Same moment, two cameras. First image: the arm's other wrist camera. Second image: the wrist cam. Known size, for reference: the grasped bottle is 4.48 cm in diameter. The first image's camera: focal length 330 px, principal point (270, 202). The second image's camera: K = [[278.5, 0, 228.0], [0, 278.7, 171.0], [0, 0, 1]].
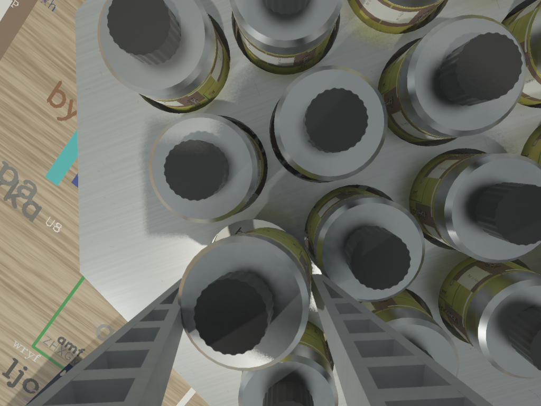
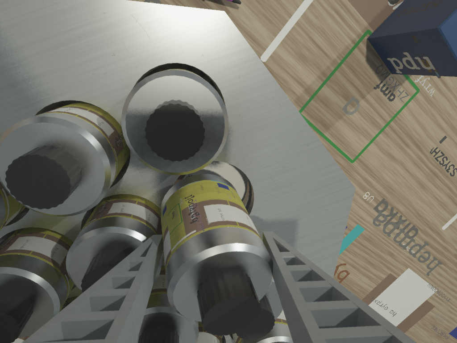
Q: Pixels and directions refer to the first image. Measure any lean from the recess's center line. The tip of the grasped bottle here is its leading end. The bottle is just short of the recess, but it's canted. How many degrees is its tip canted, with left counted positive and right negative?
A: -8°
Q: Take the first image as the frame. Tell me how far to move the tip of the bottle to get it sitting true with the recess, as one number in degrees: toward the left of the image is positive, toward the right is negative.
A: 8°
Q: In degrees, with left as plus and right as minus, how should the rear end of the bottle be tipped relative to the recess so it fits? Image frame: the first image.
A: -8°
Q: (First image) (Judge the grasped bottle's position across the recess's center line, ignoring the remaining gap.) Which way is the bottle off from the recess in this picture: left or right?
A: right
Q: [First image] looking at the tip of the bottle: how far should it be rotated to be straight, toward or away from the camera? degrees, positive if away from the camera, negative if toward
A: -7°
